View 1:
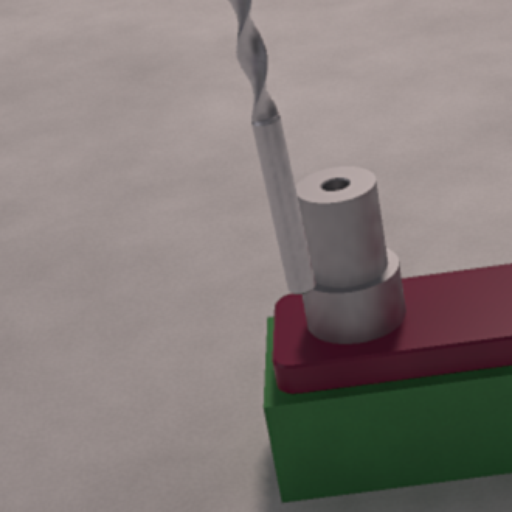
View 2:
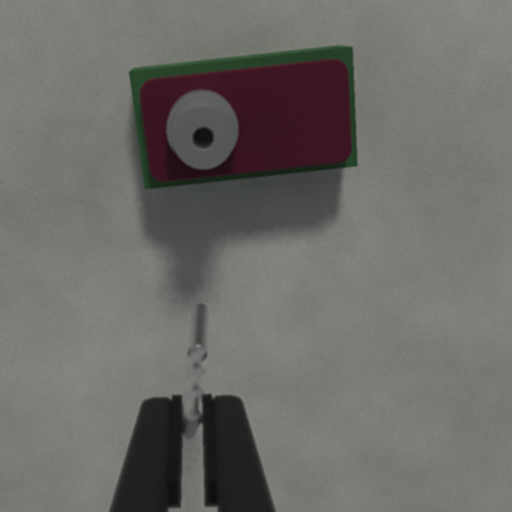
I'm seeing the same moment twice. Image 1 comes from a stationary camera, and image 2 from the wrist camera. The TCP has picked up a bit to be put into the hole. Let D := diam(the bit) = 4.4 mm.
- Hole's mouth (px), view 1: (335, 184)
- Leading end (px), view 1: (302, 288)
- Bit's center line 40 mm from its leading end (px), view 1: (250, 49)
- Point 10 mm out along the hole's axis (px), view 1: (327, 133)
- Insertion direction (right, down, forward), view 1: [0.14, 0.89, 0.43]
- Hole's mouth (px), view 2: (203, 138)
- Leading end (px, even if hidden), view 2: (200, 311)
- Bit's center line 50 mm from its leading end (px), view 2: (194, 394)
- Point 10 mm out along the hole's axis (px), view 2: (204, 144)
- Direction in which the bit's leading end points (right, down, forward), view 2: [0.01, -0.35, 0.94]
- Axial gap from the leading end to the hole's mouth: 0.0030 m
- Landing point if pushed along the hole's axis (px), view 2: (200, 307)
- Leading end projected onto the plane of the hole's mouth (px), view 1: (305, 305)

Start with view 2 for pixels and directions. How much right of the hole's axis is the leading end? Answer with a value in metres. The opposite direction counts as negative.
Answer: -0.0010

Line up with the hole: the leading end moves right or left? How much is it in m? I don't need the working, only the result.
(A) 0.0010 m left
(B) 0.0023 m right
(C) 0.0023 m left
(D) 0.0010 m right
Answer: D

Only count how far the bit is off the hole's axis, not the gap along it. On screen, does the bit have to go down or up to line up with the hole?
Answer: Up

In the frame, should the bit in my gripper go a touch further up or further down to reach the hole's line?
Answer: up

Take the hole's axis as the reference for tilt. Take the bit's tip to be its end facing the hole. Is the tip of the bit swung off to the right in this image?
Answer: Yes.

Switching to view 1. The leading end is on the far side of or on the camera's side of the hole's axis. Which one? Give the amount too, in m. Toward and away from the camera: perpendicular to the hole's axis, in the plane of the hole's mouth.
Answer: Camera's side, 0.0425 m

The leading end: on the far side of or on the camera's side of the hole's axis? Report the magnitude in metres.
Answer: Camera's side, 0.0425 m
